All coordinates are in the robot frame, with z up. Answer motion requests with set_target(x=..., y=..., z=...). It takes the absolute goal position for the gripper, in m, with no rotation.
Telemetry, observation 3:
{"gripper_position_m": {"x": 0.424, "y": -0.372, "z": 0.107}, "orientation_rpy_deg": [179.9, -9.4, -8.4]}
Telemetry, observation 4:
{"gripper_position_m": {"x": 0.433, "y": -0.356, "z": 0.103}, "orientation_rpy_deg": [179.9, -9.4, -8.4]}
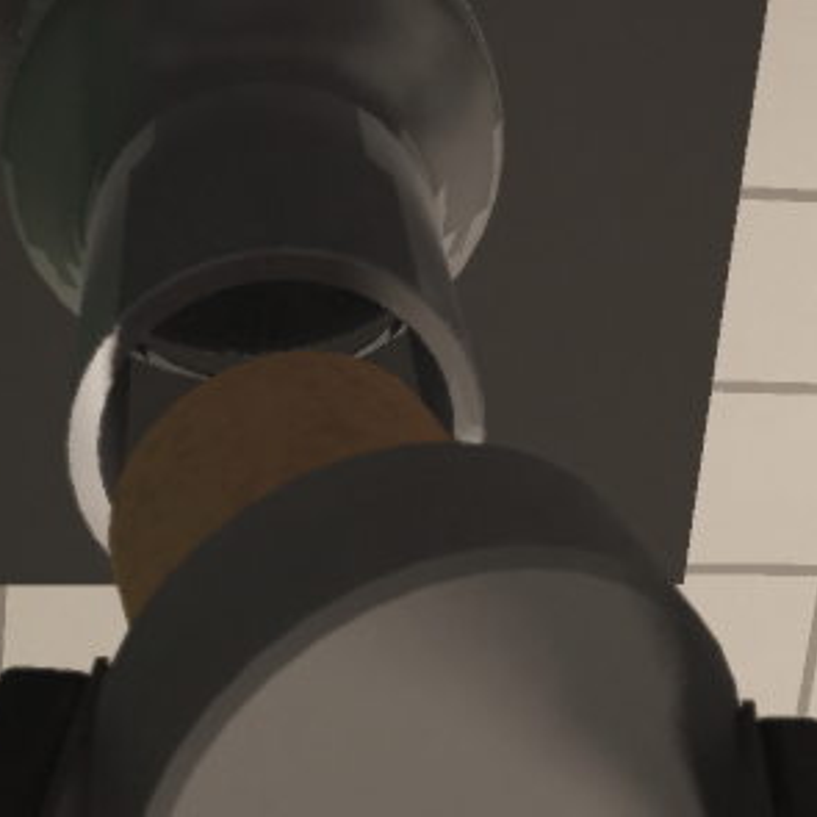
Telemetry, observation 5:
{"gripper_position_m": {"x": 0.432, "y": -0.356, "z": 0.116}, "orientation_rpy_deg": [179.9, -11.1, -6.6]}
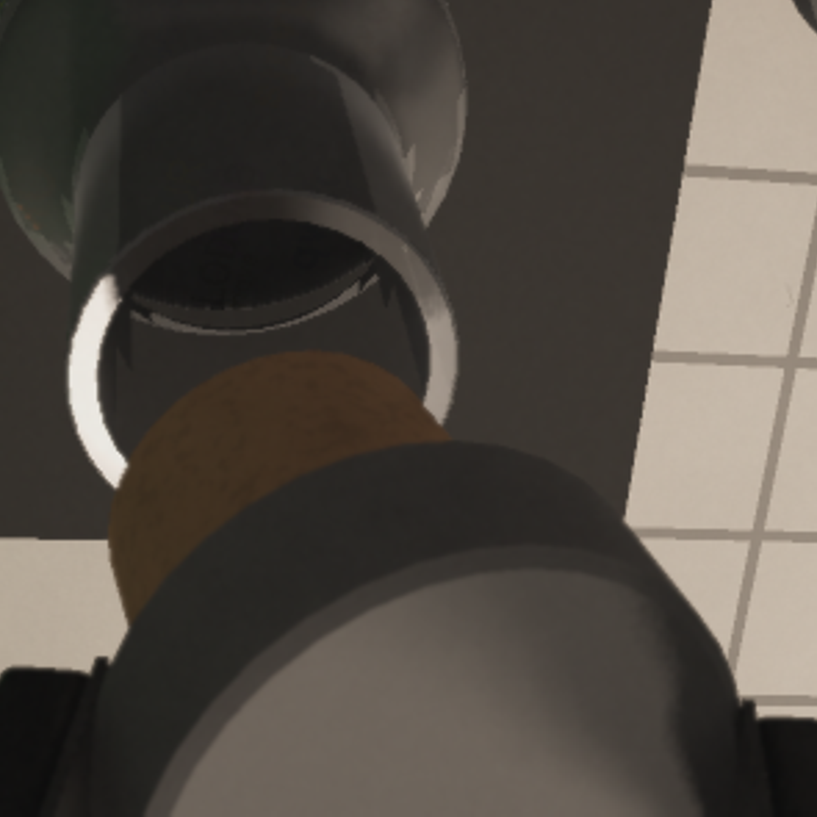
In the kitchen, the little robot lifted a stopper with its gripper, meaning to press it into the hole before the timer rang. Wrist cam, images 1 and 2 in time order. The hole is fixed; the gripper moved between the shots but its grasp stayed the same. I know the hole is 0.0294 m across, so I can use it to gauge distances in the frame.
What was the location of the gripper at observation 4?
{"x": 0.433, "y": -0.356, "z": 0.103}
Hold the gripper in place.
set_target(x=0.432, y=-0.356, z=0.116)
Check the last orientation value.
[179.9, -11.1, -6.6]
